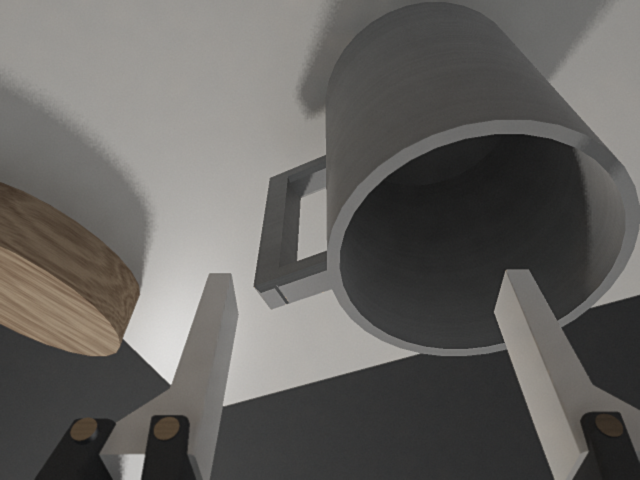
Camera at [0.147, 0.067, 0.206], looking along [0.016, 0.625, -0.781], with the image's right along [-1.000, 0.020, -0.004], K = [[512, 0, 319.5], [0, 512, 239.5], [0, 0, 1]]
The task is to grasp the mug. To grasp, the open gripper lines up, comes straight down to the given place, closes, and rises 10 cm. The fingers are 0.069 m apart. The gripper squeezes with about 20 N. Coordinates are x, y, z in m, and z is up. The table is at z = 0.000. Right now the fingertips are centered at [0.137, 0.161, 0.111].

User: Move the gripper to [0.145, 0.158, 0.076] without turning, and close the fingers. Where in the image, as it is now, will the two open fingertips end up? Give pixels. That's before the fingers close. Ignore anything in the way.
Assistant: [224, 209] and [446, 206]

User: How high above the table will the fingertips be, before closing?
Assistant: 0.076 m

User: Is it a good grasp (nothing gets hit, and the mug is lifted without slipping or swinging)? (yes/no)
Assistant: yes
